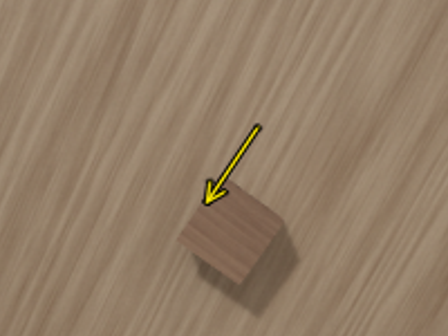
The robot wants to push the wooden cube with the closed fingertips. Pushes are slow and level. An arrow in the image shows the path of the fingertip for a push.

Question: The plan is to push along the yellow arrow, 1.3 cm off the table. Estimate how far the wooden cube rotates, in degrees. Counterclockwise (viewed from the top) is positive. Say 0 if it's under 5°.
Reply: 30
